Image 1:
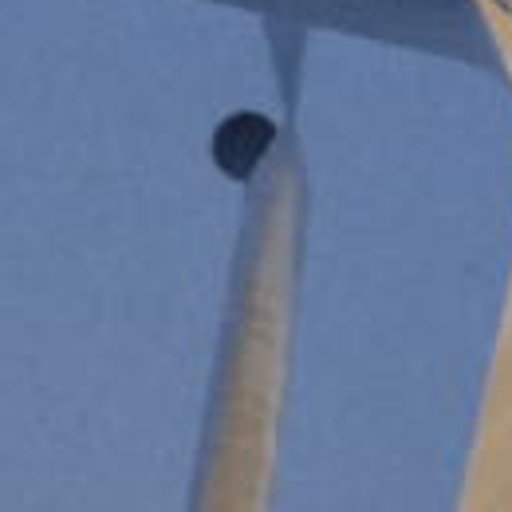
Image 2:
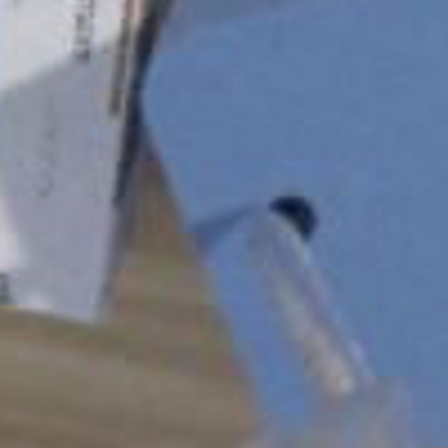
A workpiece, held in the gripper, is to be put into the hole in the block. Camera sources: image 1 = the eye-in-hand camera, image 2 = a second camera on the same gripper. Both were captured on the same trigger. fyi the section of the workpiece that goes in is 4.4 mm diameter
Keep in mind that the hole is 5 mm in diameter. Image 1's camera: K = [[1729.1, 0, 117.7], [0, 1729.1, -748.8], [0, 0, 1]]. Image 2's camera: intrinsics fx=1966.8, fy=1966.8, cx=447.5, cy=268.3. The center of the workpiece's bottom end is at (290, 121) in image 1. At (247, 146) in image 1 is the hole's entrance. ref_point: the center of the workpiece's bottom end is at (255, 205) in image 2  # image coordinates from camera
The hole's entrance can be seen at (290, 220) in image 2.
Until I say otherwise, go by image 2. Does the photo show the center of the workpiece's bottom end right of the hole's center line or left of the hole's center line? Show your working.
Tip at (255, 205), hole at (290, 220)
Gap along the axis ≈ 0.2 mm
Pushed straight in, it lands at (255, 204)
Its miss has a component of 37.2 px left
Scale that way ≈ 10.99 px/mm
Offset = 37.2 / 10.99 = 3.4 mm
Answer: left
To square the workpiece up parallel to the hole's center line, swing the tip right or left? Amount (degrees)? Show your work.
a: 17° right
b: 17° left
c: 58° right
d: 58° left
Tip at (255, 205)
30 mm back along its center line: (337, 371)
If it were straight, that would be at (224, 360)
The difference has a component of 113.6 px right
At about 12.89 px/mm, that's 113.6 / 12.89 = 8.8 mm
Its tail end leans asin(8.8 / 30) = 17° that way, so its tip points left
Answer: a
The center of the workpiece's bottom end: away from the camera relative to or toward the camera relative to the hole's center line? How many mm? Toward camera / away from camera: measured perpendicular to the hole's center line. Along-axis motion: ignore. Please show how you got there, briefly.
Image 2: tip at (255, 205), hole at (290, 220)
Image 1: tip at (290, 121), hole at (247, 146)
Let g be the gap along the axis, d the offset away from image 2's camera, and s the offset to the right in image 2
s ≈ -3.4 mm
In image 2 it looks -0.8 mm out along the axis: 0.41 g + 0.91 d + 0.02 s = -0.8
In image 1 it looks -1.3 mm out along the axis: 0.47 g - 0.65 d + 0.59 s = -1.3
Solving: g = 0.2 mm, d = -0.9 mm
Answer: 0.9 mm toward
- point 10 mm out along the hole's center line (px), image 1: (256, 230)
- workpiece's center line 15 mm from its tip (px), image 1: (262, 297)
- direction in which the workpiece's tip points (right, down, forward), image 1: [0.21, -0.23, 0.95]
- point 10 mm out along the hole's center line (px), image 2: (283, 267)
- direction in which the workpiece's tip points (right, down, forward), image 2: [-0.30, -0.46, 0.84]
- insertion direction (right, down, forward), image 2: [-0.01, -0.43, 0.90]
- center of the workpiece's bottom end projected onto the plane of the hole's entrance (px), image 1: (290, 119)
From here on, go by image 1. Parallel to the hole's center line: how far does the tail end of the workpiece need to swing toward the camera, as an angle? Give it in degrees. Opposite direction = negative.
11
